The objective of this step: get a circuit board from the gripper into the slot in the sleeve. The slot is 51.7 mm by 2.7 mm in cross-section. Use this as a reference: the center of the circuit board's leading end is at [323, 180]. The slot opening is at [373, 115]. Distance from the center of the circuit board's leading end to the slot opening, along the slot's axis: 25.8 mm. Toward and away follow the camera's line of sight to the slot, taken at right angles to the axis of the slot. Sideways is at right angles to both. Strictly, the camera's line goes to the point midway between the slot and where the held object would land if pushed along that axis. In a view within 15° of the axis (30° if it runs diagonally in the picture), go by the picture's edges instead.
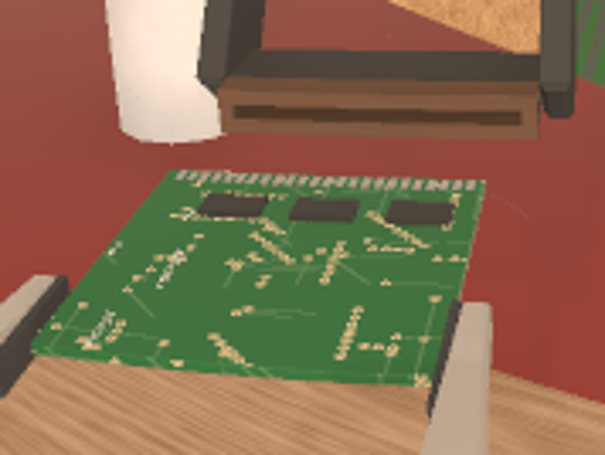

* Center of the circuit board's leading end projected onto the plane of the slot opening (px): [357, 117]
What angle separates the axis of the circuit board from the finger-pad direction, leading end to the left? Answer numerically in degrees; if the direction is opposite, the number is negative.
0
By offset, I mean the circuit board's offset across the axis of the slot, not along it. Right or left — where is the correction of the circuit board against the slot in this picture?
Right
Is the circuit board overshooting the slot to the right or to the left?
left
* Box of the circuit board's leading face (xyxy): [174, 168, 482, 188]
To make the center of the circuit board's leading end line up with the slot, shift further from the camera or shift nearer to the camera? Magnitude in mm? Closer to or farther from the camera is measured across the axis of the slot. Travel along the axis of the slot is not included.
Nearer, 2 mm
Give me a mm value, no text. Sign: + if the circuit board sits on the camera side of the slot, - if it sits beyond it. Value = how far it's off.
-2
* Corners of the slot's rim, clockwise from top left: [232, 104], [520, 110], [521, 125], [233, 118]
